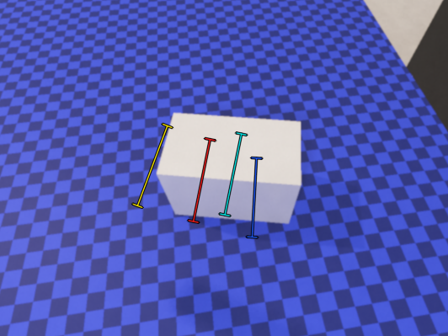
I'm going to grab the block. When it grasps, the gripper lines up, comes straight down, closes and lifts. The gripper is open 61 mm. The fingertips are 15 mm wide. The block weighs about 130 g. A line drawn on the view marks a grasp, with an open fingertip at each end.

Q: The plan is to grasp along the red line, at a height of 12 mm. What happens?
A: It's held firmly, and lifts cleanly.
